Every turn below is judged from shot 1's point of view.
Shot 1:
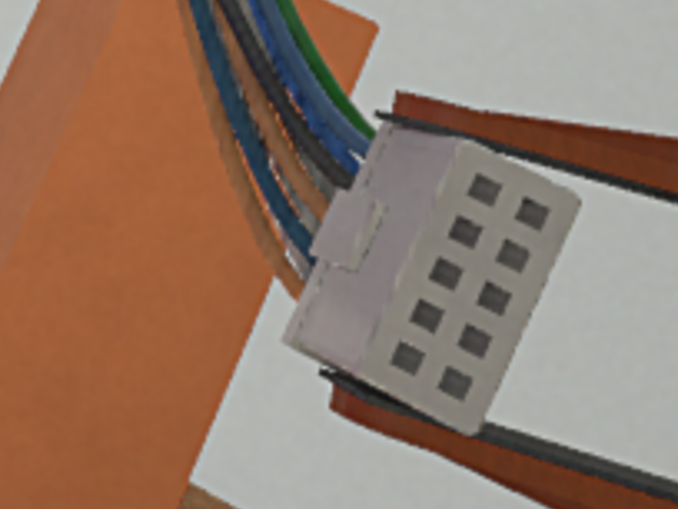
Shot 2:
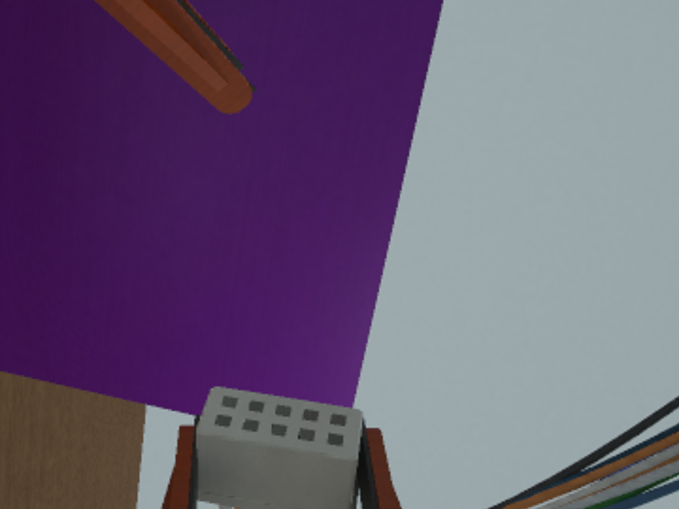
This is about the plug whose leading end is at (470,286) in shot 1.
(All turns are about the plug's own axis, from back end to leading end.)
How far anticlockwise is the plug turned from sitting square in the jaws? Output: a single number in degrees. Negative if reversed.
-12
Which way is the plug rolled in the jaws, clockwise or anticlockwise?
clockwise
